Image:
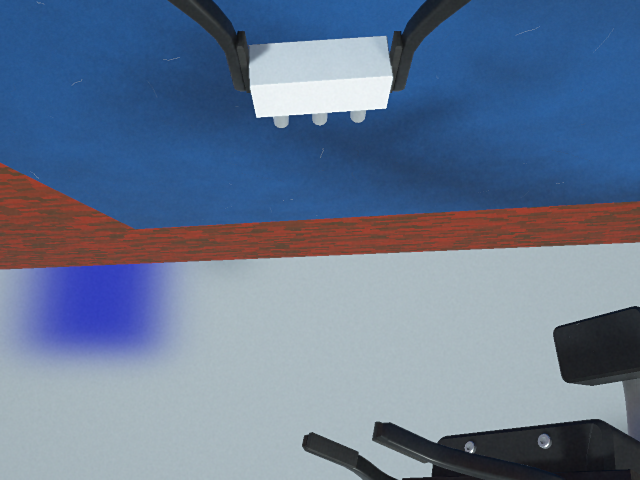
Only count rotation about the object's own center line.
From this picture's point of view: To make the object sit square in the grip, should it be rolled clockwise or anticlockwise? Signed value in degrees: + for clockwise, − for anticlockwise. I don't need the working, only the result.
+5

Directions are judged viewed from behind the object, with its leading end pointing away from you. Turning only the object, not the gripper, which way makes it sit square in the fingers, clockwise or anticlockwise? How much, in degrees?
5° clockwise

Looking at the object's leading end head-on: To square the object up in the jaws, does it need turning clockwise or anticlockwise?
Anticlockwise

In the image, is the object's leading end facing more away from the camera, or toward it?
Away

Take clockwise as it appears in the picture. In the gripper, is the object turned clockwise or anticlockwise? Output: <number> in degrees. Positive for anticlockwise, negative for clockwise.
+5
